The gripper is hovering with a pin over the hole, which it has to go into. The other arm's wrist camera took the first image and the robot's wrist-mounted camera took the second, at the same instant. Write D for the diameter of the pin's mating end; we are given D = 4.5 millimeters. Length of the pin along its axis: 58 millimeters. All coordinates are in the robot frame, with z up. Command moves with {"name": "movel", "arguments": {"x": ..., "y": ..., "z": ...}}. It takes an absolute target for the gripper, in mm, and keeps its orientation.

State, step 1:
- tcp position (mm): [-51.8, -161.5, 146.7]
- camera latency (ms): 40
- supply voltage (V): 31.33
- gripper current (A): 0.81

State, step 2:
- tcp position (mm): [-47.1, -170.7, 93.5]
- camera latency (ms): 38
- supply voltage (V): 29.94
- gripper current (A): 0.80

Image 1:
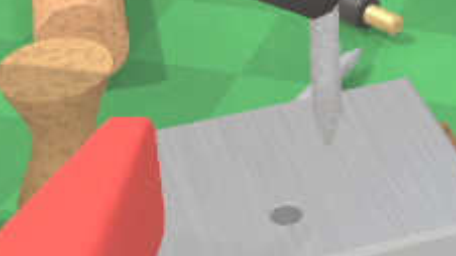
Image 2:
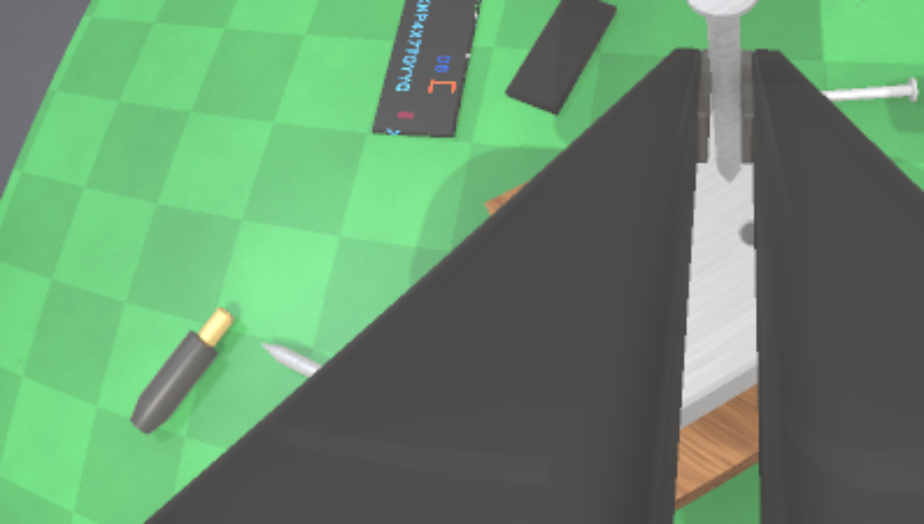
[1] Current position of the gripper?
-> [-47.1, -170.7, 93.5]
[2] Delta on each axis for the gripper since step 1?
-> [4.7, -9.2, -53.2]
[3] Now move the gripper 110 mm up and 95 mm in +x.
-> {"name": "movel", "arguments": {"x": 47.9, "y": -170.7, "z": 203.5}}
